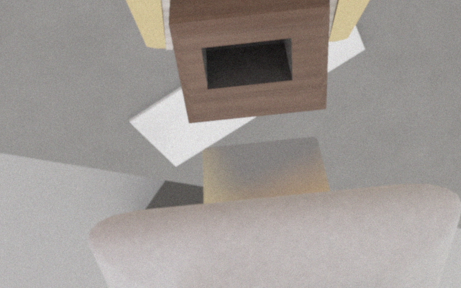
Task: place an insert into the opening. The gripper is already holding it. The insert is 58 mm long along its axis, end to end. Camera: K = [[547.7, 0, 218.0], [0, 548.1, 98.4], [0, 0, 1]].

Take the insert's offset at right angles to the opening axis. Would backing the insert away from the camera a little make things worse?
No

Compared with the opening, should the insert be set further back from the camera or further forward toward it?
Further back

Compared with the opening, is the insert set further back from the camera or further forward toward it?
Further forward
